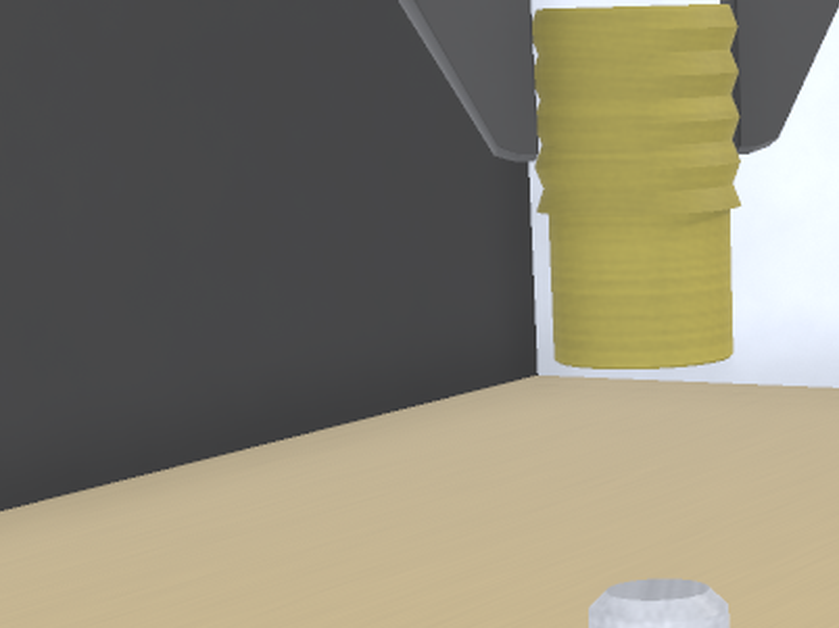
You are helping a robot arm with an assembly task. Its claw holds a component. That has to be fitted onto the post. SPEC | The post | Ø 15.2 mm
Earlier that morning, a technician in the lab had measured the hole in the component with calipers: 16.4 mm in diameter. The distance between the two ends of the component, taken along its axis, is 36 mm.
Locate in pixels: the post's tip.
[657, 589]
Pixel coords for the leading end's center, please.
[643, 358]
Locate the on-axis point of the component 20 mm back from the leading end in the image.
[637, 167]
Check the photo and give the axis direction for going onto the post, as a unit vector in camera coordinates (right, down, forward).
[0.03, 0.96, 0.27]
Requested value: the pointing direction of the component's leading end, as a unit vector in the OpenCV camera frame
[0.03, 0.96, 0.27]
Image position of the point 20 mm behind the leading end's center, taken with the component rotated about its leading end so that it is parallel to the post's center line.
[637, 167]
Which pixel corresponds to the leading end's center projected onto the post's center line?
[650, 363]
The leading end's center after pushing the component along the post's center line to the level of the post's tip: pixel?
[650, 581]
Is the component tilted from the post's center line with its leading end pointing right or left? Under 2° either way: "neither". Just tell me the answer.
neither
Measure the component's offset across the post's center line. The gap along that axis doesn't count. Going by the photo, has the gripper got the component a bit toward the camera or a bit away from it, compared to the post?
A bit away from the camera, 4.6 mm.
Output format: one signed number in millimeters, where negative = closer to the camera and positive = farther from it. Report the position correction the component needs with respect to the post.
-4.6
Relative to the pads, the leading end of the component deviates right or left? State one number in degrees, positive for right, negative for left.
0
